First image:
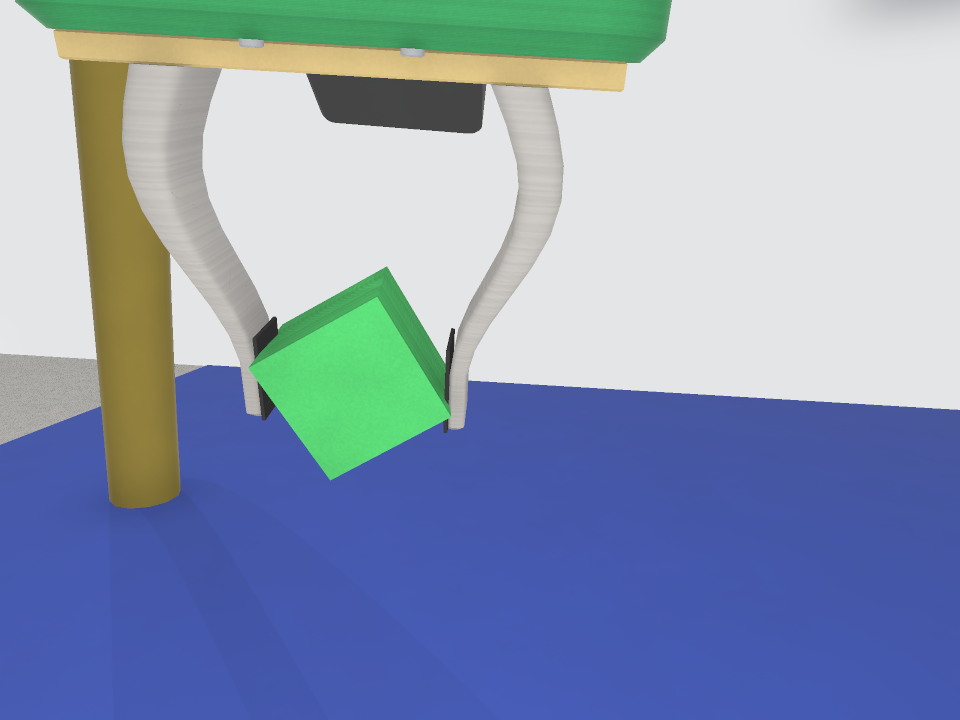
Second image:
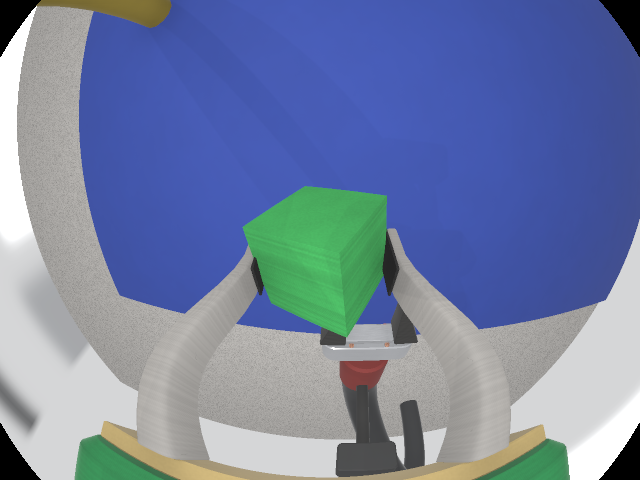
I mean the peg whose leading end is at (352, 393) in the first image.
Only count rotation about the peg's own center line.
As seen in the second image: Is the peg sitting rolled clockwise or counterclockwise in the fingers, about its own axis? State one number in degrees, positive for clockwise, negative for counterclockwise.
31

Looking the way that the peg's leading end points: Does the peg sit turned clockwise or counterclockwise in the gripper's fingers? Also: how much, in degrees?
Clockwise, 31°

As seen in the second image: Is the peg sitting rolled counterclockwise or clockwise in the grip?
Clockwise

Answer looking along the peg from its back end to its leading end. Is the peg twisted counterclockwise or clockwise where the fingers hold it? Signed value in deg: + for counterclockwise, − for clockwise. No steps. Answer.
-31

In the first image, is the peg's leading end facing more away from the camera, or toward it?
Toward
